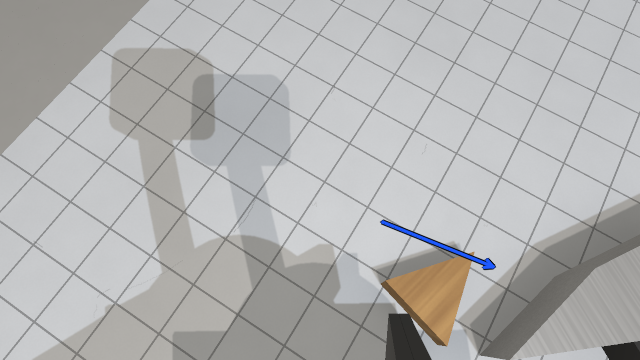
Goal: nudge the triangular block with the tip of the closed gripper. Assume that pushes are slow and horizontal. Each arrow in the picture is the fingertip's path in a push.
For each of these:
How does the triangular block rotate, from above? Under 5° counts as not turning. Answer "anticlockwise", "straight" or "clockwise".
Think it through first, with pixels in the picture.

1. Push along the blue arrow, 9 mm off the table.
Center of mass: (431, 292)
Path: (382, 222) to (493, 266)
Looking along the push, its line passes 21 mm left of the center of mass.
Pushing on the left turns it clockwise.
Answer: clockwise
